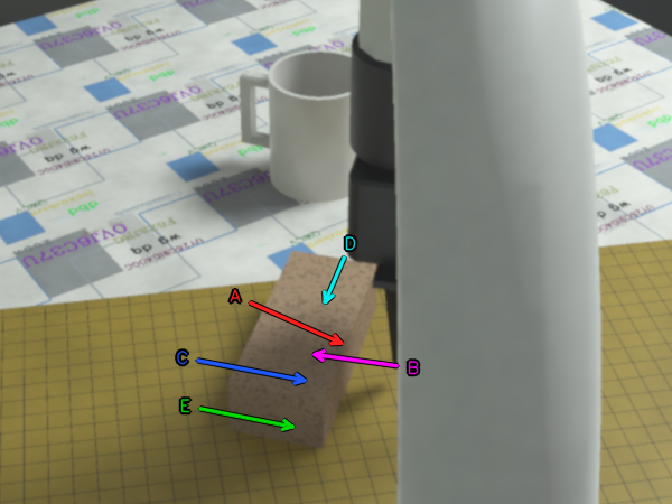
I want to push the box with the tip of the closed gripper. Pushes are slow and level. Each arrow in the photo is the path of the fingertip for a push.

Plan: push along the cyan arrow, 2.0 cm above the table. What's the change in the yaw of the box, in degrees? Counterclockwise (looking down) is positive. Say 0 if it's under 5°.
0
